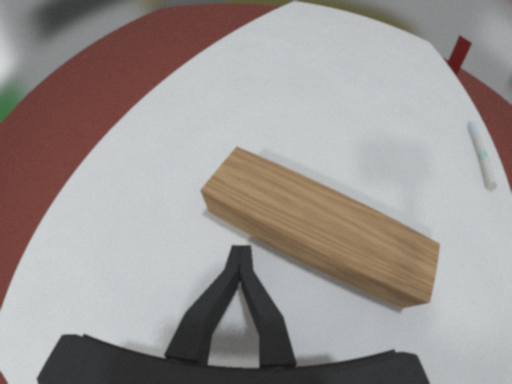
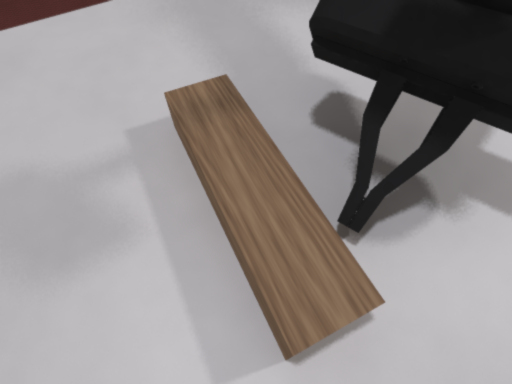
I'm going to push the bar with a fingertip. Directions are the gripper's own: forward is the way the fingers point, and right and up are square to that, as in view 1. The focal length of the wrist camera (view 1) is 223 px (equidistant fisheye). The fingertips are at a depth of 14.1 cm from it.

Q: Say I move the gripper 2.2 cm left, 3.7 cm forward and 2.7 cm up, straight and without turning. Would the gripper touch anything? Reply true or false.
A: true

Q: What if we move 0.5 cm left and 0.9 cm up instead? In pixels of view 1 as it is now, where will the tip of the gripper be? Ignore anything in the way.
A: (233, 242)

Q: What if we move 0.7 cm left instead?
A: (231, 254)

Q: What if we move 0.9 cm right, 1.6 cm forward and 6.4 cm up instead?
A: (256, 150)

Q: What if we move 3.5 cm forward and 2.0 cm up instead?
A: (244, 203)
